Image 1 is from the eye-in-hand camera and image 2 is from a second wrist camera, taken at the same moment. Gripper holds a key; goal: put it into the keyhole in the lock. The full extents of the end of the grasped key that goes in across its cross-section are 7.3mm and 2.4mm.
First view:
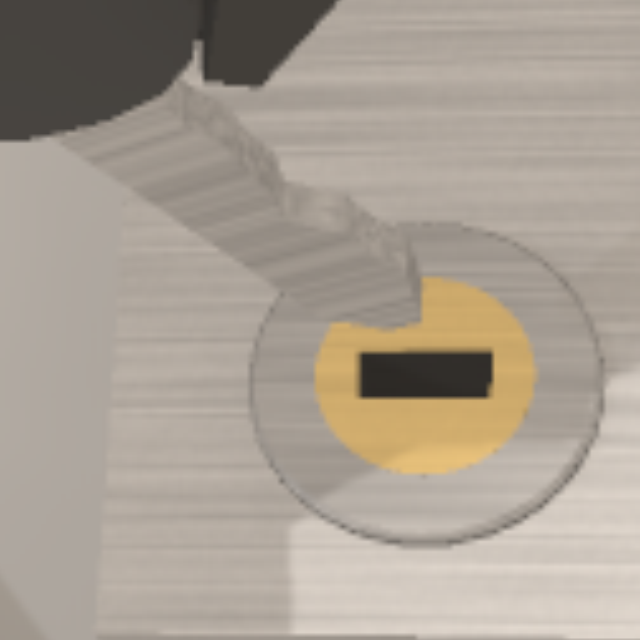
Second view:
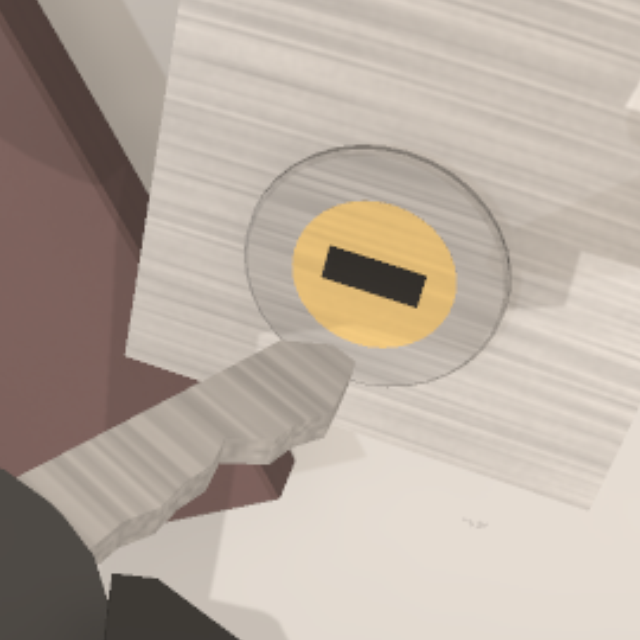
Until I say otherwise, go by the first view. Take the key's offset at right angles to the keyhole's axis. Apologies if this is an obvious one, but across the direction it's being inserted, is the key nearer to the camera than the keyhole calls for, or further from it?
nearer
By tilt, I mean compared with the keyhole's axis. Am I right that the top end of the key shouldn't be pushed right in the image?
No
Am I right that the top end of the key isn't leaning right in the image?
Yes
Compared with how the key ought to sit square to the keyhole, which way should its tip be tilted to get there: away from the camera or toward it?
Away from the camera
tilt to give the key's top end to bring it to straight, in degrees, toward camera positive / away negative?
+5°
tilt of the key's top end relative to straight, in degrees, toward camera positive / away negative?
-5°
